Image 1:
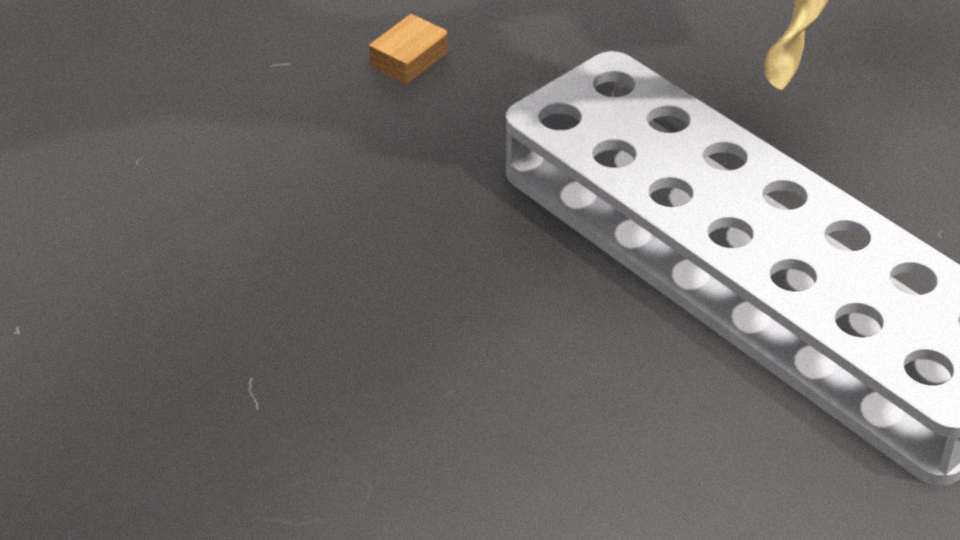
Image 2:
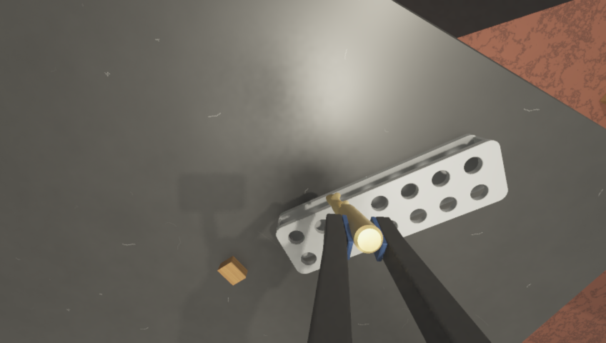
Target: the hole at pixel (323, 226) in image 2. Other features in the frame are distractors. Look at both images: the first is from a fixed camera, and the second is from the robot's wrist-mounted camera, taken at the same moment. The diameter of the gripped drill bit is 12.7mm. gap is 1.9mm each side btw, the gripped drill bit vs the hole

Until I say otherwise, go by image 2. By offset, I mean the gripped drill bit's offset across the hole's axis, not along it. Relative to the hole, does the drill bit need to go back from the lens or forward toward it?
Back from the lens, 37 mm.
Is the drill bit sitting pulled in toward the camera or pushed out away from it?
Pulled in toward the camera, 37 mm.
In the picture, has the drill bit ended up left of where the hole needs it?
No
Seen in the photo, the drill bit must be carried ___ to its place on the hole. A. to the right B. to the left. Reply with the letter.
B
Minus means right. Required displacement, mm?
15 mm
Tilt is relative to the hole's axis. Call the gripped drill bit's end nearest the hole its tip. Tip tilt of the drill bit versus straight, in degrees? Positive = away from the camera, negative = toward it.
+15°
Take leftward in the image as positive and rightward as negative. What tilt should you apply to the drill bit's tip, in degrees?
-4°
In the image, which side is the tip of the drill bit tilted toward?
Left
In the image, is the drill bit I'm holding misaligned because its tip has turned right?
No
